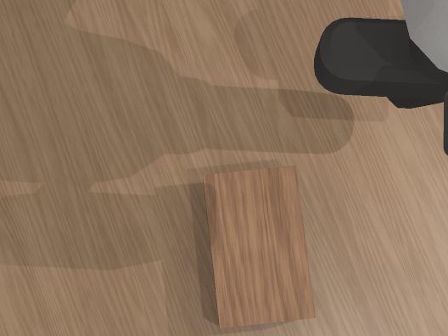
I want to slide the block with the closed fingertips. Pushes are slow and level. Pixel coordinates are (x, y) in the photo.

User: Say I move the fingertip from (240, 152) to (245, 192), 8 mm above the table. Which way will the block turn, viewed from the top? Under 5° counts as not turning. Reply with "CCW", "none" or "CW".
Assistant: none
